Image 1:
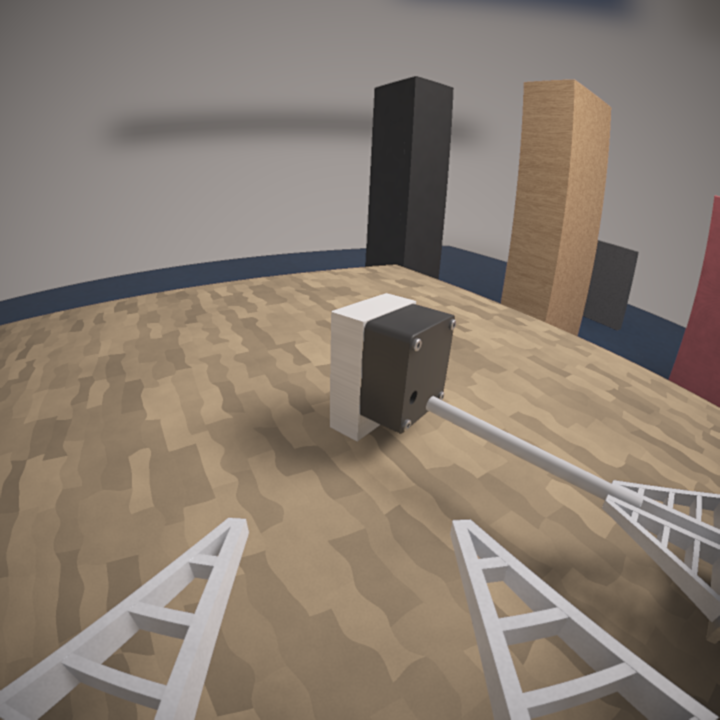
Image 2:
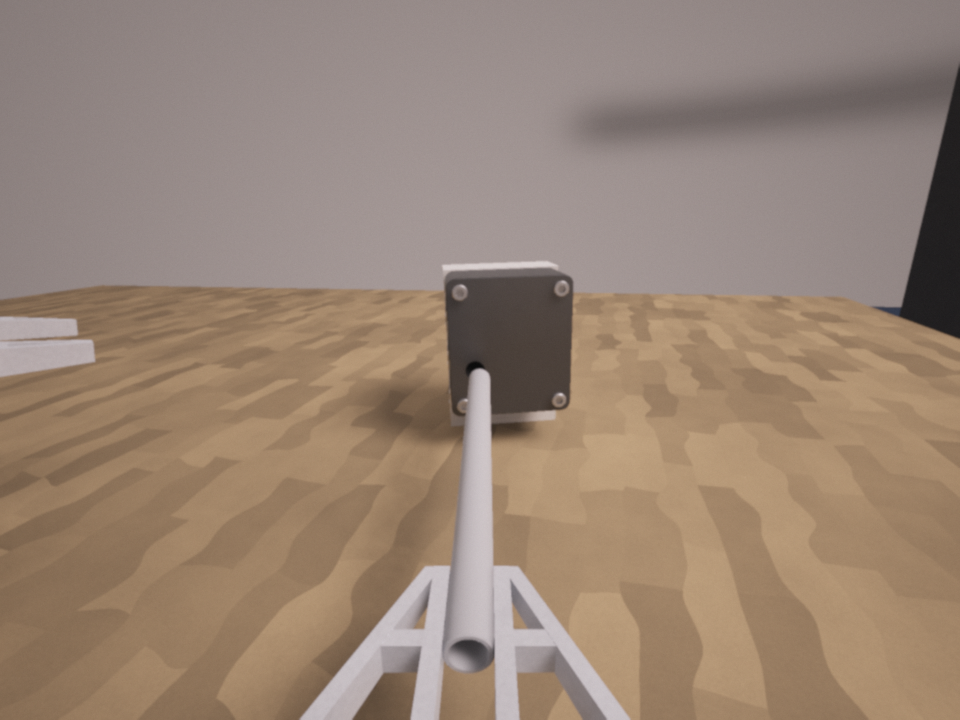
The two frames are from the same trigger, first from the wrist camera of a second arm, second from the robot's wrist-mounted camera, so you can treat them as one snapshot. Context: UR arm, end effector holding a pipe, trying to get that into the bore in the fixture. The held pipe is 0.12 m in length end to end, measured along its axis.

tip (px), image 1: (430, 403)
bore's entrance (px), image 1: (413, 397)
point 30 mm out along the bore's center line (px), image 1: (462, 417)
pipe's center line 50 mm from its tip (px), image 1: (512, 444)
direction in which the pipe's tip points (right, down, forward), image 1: [-0.71, -0.35, 0.61]
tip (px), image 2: (479, 378)
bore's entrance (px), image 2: (475, 370)
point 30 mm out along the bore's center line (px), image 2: (481, 397)
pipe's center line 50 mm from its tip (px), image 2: (477, 438)
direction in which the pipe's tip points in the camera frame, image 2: [0.00, -0.31, 0.95]
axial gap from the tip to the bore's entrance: 10.3 mm
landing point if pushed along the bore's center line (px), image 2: (477, 370)
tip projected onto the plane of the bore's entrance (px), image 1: (414, 396)
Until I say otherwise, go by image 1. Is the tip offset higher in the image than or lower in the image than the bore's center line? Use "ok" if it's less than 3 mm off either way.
ok
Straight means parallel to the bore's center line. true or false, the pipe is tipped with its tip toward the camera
false
